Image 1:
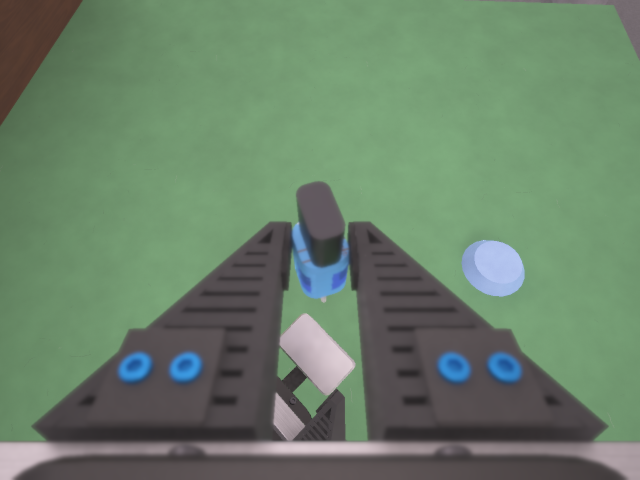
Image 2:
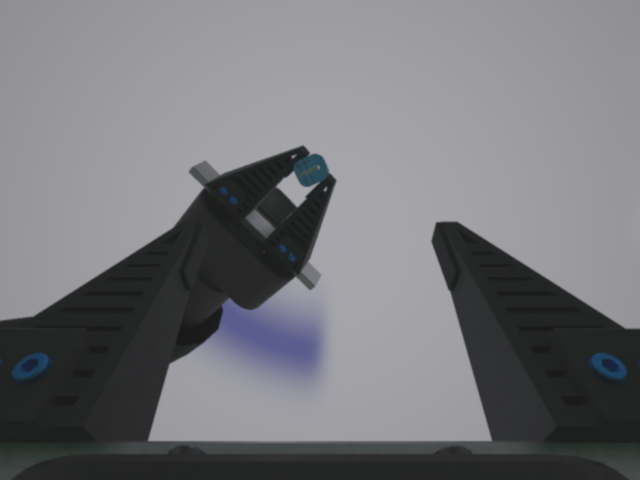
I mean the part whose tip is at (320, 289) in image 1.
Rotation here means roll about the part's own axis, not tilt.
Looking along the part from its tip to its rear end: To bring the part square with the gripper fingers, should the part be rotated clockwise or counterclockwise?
Counterclockwise
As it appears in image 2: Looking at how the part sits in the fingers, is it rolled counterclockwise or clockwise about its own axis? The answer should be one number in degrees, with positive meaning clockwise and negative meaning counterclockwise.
+19
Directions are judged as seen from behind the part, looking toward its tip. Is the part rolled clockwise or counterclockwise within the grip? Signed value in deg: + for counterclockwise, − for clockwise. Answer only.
+19
